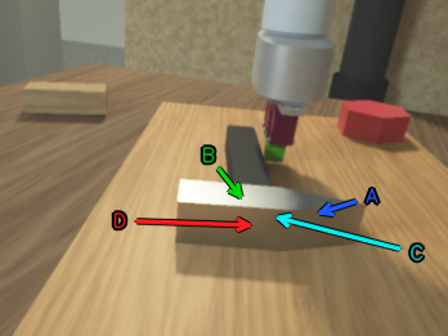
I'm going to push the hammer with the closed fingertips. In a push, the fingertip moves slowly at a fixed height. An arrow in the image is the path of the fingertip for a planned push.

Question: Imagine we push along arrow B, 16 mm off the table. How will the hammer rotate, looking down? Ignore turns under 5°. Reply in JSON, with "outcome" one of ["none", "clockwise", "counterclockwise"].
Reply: {"outcome": "clockwise"}
